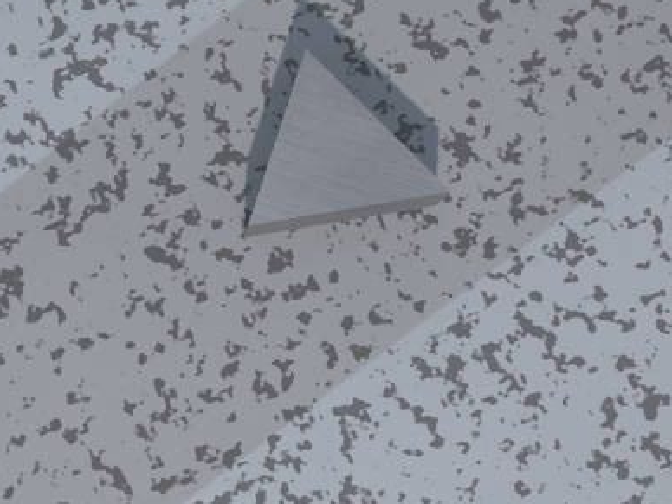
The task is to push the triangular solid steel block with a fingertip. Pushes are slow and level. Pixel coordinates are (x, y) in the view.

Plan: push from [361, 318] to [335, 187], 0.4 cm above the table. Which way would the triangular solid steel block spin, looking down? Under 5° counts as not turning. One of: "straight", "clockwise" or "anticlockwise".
straight
